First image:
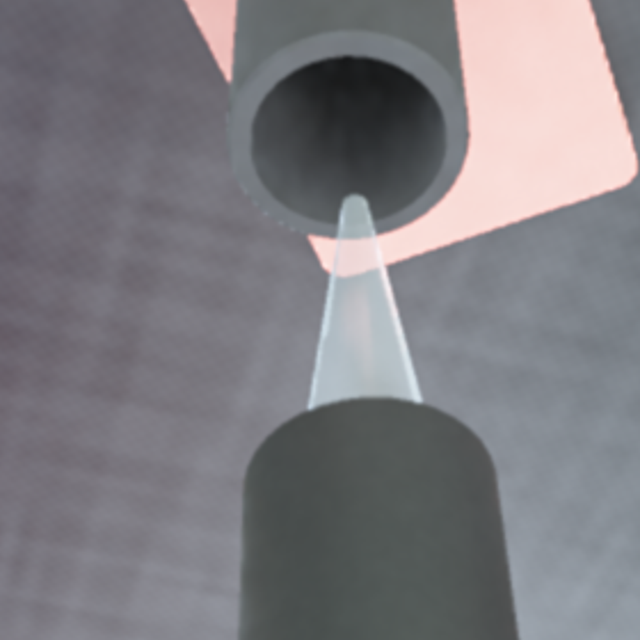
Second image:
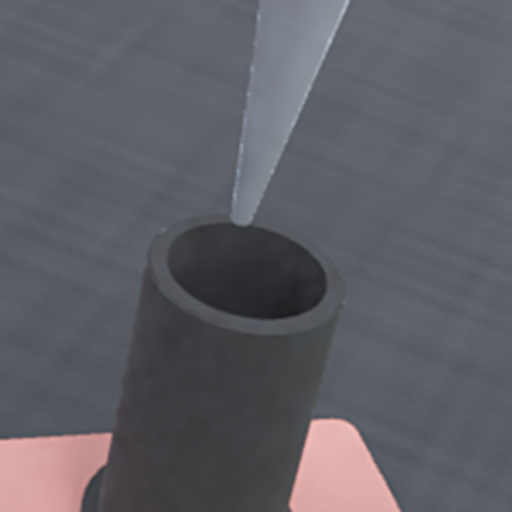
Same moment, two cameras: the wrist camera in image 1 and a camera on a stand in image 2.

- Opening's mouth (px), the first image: [348, 144]
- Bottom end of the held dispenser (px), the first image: [354, 205]
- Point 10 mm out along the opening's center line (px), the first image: [349, 210]
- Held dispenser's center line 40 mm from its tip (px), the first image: [371, 526]
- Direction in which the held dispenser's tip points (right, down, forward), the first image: [0.01, -0.71, 0.70]
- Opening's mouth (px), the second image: [247, 269]
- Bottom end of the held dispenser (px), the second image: [240, 220]
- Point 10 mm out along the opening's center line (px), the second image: [265, 194]
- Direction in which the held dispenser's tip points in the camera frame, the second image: [-0.27, 0.75, 0.61]
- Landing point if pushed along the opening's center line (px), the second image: [229, 269]
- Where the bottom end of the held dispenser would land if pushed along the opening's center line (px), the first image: [353, 162]
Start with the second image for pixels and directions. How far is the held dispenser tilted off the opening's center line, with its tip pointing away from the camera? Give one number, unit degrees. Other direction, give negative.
0.5
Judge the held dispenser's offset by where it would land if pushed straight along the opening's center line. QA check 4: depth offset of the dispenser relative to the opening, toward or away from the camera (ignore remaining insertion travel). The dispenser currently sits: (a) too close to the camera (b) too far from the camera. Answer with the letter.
a
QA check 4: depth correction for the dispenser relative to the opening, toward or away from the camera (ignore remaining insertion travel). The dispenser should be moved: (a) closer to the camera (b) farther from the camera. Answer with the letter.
b
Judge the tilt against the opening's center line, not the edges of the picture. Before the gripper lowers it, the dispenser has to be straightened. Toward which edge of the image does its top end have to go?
Left
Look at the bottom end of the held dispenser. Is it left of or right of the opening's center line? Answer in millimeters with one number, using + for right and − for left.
-1.9
